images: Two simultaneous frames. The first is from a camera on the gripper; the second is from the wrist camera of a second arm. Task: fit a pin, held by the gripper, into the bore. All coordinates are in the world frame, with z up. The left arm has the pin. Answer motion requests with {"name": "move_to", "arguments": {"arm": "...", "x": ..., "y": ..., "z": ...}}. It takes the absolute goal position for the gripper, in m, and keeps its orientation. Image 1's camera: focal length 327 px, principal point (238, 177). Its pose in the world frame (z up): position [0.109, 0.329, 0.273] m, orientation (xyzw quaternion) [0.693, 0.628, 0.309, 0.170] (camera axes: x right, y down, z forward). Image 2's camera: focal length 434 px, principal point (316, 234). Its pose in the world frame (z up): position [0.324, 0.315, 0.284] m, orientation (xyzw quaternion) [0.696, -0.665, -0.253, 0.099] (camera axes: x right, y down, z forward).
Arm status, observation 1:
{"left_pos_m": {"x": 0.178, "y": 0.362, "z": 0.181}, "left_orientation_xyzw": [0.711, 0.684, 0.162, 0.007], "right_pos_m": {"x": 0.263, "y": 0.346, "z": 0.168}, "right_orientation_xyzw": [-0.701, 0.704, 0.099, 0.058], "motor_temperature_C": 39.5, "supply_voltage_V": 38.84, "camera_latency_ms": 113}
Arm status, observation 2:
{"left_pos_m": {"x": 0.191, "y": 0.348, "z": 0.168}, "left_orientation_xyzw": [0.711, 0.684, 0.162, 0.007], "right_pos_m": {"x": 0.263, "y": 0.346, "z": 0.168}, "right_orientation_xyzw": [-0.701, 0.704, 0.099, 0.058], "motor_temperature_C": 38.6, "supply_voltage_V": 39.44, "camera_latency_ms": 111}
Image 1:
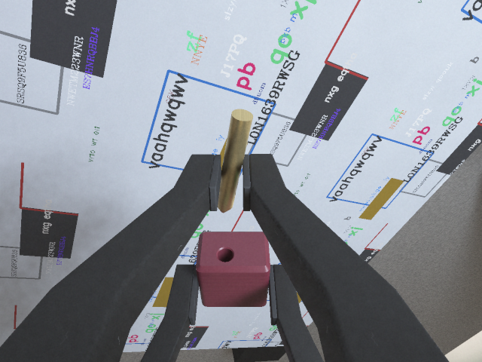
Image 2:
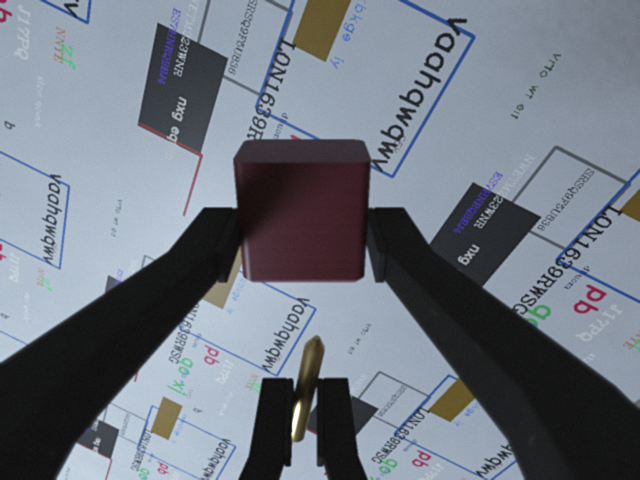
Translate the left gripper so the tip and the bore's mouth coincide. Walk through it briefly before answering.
Now at {"x": 0.191, "y": 0.348, "z": 0.168}
Move by {"x": 0.030, "y": -0.001, "z": 0.002}
x: 0.191 + 0.030 = 0.221
y: 0.348 - 0.001 = 0.347
z: 0.168 + 0.002 = 0.170
Answer: {"name": "move_to", "arguments": {"arm": "left", "x": 0.221, "y": 0.347, "z": 0.170}}
